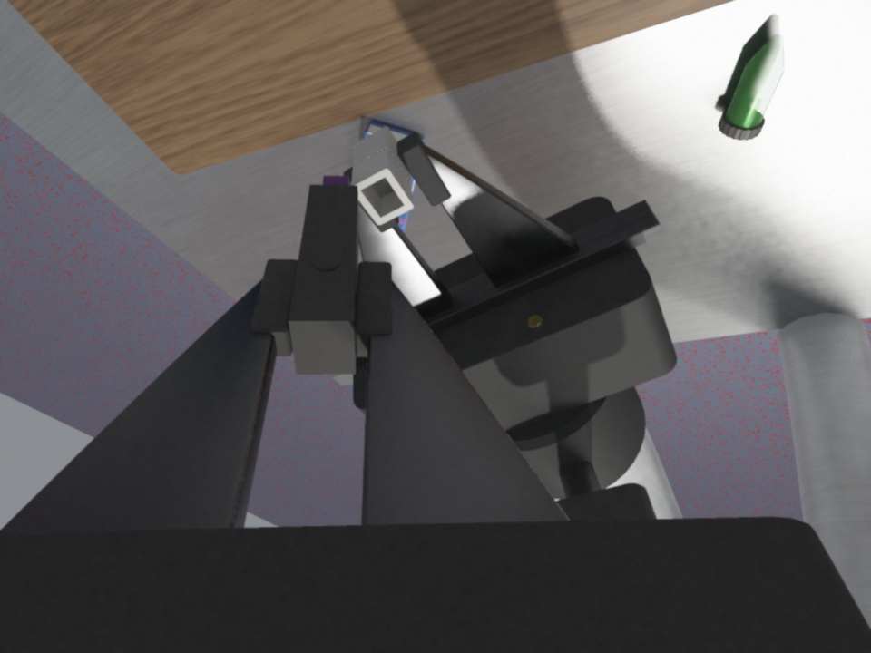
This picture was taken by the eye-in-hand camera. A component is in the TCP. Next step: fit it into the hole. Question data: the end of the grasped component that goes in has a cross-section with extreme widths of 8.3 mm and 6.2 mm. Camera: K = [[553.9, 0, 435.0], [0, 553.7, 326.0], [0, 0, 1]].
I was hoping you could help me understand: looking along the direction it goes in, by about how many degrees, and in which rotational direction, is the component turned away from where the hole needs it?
33° clockwise
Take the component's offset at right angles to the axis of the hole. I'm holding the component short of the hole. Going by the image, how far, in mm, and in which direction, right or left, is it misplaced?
11.5 mm, left
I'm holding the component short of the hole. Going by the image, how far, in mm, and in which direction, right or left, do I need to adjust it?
11.5 mm, right
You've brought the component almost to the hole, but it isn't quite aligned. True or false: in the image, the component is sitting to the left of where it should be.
True
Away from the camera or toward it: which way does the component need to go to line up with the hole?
away
